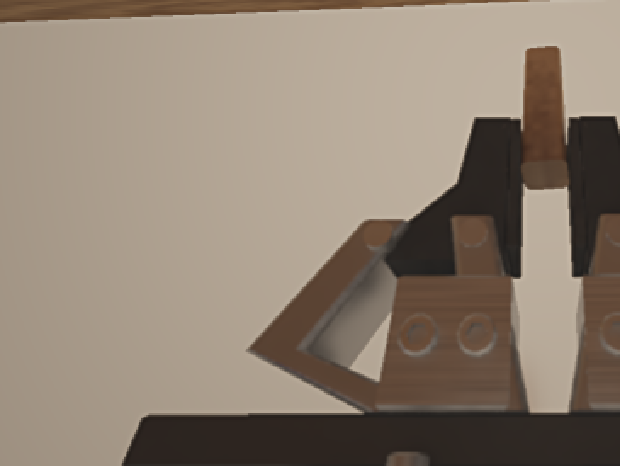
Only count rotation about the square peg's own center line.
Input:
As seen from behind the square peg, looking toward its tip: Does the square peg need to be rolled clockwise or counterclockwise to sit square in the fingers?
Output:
clockwise
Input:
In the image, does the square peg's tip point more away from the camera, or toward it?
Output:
away
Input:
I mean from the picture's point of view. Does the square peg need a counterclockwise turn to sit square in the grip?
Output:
no
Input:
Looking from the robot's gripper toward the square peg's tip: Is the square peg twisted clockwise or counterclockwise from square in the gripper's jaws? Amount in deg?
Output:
6 degrees counterclockwise
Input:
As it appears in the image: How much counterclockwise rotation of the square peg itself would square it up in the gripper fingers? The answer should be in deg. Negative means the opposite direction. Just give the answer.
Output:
-6
